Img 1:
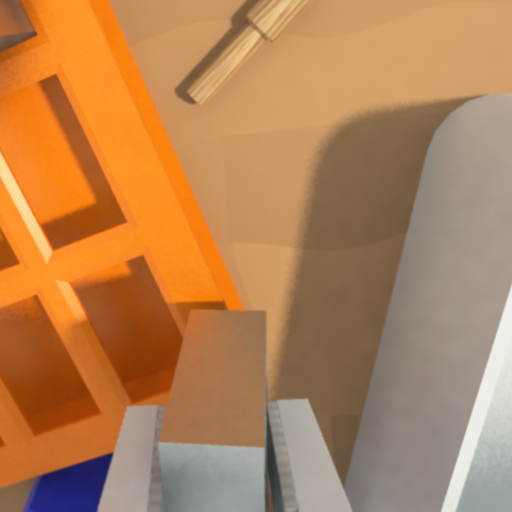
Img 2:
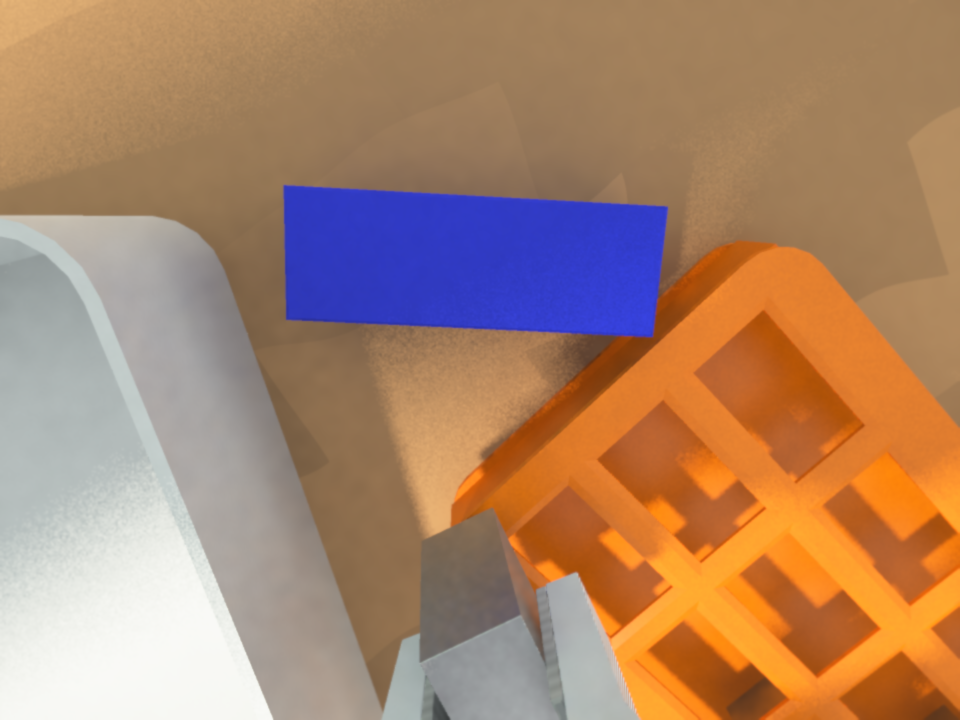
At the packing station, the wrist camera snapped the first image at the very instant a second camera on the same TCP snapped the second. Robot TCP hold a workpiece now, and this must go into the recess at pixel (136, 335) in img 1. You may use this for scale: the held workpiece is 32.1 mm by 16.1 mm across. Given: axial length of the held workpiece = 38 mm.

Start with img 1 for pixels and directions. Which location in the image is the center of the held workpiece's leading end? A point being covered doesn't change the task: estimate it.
[230, 373]

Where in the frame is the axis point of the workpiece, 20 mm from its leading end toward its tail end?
[223, 441]

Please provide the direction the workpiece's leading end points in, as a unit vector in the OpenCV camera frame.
[0.12, -0.31, 0.94]

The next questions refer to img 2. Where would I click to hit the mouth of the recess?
[591, 567]

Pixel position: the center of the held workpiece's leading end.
[489, 587]

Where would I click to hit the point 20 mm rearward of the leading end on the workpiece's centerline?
[501, 648]

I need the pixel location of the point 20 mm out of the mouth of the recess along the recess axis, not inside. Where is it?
[613, 627]

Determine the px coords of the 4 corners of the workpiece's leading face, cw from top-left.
[421, 540], [492, 507], [554, 632], [486, 665]

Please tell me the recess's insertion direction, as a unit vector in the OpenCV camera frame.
[-0.03, -0.23, 0.97]

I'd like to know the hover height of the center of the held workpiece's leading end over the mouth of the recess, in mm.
4.1

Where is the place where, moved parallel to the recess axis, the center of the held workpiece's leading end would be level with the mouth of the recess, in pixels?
[488, 576]

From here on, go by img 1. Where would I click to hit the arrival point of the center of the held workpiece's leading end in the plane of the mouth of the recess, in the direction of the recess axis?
[230, 362]

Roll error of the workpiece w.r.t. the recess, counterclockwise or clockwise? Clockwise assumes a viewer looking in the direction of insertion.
clockwise

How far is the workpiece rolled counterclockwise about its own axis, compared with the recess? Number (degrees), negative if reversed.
-20

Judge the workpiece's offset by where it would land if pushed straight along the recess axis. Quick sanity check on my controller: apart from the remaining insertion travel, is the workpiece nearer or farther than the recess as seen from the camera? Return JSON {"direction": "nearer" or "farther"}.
{"direction": "farther"}

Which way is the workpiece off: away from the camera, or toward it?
away

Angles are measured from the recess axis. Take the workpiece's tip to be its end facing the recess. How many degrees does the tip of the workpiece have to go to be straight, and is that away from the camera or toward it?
2°, away from the camera

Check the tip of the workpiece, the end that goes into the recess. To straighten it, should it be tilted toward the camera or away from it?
Away from it

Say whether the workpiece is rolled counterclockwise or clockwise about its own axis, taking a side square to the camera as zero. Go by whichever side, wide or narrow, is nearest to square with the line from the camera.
counterclockwise
